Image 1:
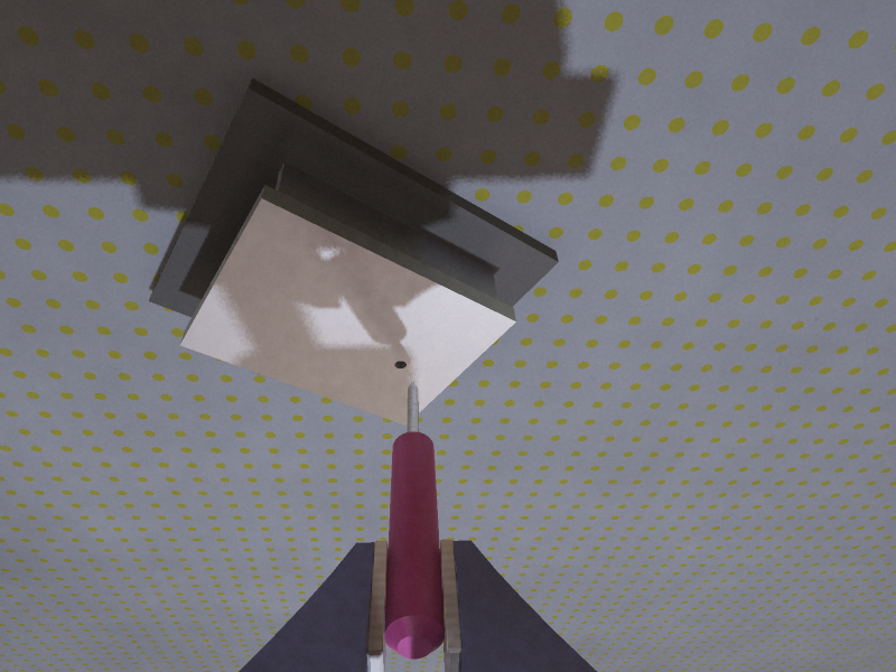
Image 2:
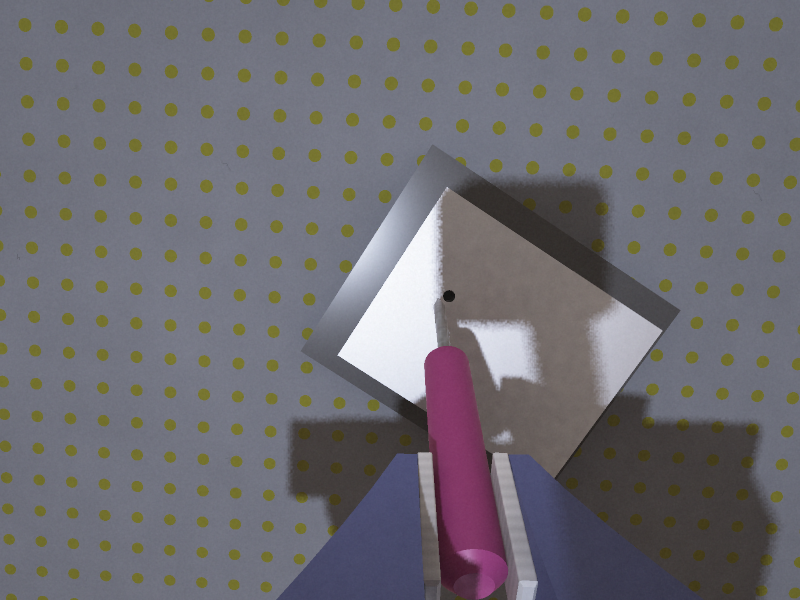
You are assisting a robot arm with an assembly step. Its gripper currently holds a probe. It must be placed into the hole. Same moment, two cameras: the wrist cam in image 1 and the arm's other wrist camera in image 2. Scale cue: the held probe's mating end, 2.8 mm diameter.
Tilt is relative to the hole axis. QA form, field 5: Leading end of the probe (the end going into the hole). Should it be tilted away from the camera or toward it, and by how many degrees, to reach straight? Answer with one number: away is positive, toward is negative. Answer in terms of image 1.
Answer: -21°
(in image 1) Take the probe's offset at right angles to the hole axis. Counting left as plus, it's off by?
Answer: -3.2 mm
